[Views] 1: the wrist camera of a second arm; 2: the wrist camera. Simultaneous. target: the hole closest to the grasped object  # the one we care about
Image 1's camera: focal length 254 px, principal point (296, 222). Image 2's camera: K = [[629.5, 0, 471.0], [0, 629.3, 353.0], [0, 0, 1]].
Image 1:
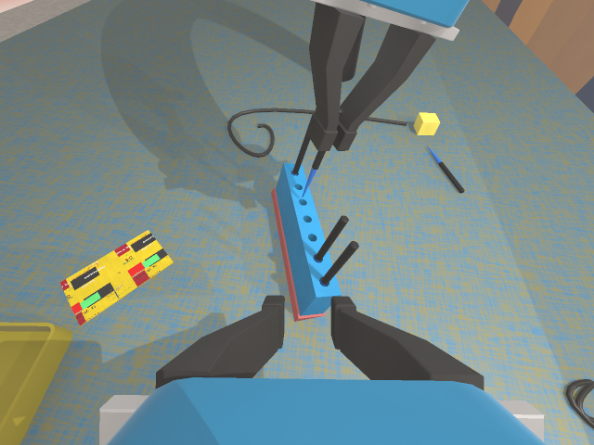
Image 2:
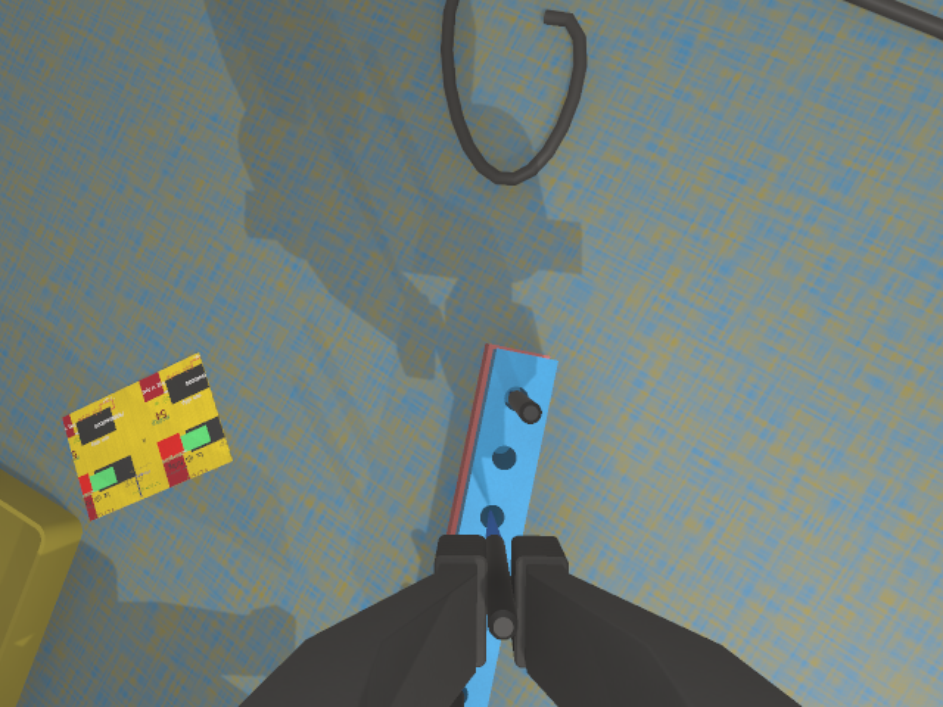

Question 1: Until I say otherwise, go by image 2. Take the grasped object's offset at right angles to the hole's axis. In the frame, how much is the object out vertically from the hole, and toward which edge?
2.8 mm, toward the top edge
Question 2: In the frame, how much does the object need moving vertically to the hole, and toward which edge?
2.8 mm, toward the bottom edge
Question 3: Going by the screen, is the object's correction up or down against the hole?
The correction is down on the screen.
